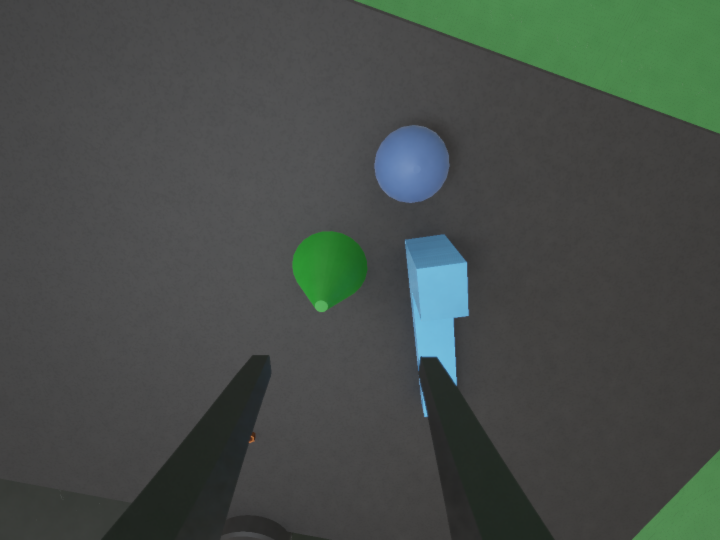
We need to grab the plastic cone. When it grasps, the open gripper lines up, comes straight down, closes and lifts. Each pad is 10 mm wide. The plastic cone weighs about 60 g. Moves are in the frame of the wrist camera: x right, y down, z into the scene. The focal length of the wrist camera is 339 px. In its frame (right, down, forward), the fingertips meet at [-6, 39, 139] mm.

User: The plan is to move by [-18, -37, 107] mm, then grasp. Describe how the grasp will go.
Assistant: It's held firmly, and lifts cleanly.
